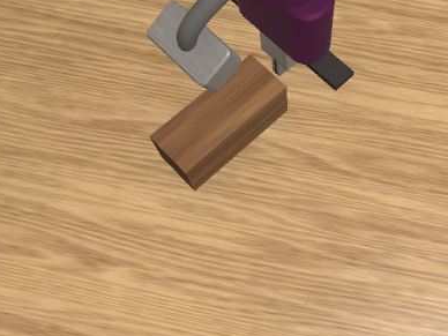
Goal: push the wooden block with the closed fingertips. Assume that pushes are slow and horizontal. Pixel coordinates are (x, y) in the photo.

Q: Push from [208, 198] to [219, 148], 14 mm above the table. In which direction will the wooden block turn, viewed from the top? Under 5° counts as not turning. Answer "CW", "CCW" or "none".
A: CW
